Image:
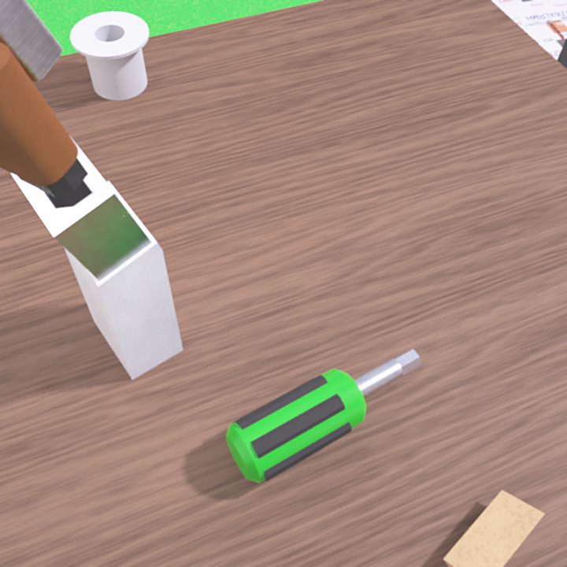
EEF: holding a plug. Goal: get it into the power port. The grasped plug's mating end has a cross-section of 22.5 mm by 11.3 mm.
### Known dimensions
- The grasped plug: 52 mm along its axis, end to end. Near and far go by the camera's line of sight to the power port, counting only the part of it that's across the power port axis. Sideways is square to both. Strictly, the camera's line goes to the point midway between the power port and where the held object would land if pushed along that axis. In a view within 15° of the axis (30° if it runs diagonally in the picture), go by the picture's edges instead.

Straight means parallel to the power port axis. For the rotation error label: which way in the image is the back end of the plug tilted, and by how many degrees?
Right, 2.2°
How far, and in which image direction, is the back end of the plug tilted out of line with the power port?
2.2° to the right
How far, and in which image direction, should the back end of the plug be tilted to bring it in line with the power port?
2.2° to the left
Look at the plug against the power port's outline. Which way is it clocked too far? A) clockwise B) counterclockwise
B
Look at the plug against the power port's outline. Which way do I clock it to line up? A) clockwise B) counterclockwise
A
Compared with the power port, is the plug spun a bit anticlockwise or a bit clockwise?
anticlockwise
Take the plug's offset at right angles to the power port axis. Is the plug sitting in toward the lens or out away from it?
in
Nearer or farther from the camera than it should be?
nearer
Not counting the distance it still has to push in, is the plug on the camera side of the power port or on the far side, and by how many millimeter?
On the camera side, 1.0 mm.
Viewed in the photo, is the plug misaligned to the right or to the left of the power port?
Left
